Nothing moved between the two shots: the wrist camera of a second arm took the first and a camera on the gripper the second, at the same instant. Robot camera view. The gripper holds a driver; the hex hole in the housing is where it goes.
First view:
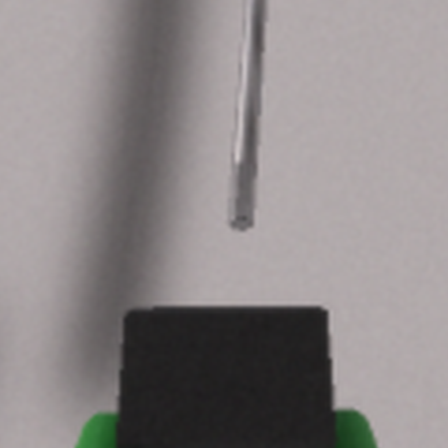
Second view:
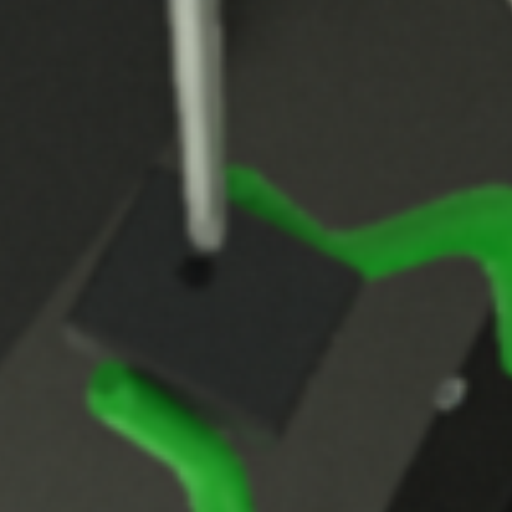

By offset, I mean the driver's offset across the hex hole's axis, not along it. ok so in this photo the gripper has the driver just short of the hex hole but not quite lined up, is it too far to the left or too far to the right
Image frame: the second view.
too far to the right
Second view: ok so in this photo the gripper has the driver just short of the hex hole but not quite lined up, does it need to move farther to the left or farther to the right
farther to the left
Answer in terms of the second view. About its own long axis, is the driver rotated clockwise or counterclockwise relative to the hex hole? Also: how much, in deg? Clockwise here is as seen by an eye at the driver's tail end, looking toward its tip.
Unclear from this view: probably between 6.0 deg clockwise and 31.0 deg counterclockwise. A closer look or another angle would help.
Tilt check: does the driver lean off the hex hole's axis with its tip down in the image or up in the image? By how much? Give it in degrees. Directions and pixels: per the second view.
5.9 deg down
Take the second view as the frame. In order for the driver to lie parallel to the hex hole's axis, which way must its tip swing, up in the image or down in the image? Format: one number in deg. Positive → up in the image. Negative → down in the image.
5.9
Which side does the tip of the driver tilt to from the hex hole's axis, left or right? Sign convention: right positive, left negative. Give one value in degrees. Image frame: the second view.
2.1
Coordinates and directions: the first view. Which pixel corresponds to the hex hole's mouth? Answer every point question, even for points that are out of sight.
(240, 362)
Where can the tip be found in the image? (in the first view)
(240, 224)
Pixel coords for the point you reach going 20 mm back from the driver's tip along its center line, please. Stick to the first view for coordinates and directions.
(247, 119)
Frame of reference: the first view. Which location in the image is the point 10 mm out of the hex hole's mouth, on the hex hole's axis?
(239, 292)
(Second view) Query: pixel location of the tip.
(208, 234)
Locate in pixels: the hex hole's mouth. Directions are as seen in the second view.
(196, 269)
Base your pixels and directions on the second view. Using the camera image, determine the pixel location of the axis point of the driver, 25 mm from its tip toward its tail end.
(203, 151)
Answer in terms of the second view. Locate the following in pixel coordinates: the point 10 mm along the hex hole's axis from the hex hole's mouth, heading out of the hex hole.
(197, 251)
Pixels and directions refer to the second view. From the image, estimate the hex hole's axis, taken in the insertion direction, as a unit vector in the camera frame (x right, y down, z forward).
[0.00, 0.20, 0.98]
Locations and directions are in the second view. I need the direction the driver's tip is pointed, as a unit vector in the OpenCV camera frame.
[0.04, 0.30, 0.95]
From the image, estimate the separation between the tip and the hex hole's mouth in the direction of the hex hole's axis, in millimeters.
19.8
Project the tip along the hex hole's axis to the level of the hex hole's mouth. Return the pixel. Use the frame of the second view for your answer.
(205, 272)
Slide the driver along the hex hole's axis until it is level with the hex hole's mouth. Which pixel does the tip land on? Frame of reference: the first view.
(241, 358)
